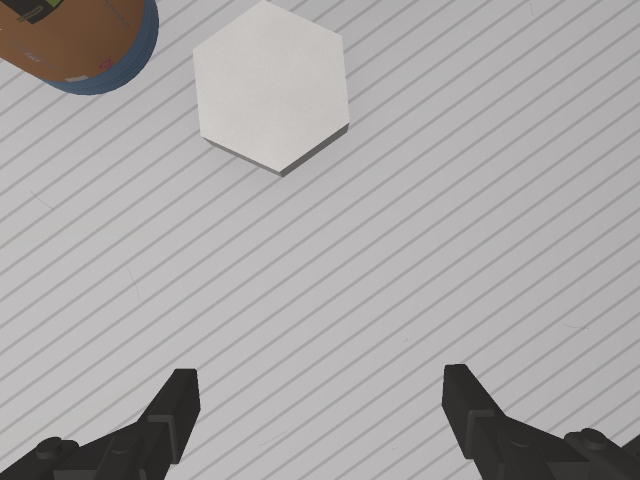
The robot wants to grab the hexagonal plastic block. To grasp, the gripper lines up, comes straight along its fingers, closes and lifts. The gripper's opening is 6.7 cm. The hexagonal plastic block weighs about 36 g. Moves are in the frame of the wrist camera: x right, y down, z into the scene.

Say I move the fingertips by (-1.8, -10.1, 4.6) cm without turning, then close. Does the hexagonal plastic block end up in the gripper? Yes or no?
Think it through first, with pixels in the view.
Open fingertips: (184, 84) and (360, 81)
Their height above the table: 0.8 cm
Way in: clear.
The fingers overlap it by 0.9 cm from their tips.
Width at the pads: 5.5 cm
Once gripped, the pads press on it about 5° from head-on.
Weight: about 36 g
Center of mass: (273, 92)
The pads can hold that.
Answer: Yes

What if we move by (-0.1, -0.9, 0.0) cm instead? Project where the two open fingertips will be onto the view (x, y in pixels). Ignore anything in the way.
(196, 357) and (439, 353)

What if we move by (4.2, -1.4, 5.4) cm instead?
(342, 307) and (508, 304)

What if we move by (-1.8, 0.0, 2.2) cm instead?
(164, 365) and (368, 362)

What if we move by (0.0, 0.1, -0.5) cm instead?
(192, 398) and (447, 394)

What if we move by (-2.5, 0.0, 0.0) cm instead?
(108, 389) and (351, 385)

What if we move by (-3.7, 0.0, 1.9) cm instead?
(102, 368) and (311, 364)
